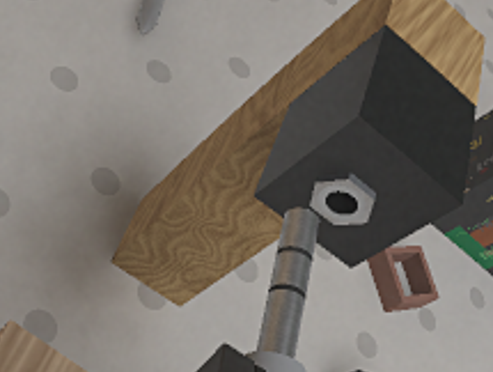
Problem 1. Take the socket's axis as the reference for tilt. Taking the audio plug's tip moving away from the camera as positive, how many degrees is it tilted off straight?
-7°

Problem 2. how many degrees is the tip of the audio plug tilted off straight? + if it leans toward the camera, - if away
+7°

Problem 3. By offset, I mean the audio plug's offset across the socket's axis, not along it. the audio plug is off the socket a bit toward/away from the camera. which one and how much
toward, 14 mm

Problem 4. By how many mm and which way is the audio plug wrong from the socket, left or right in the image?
7 mm left

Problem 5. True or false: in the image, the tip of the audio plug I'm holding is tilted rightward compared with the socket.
False

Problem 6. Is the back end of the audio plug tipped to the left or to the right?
right
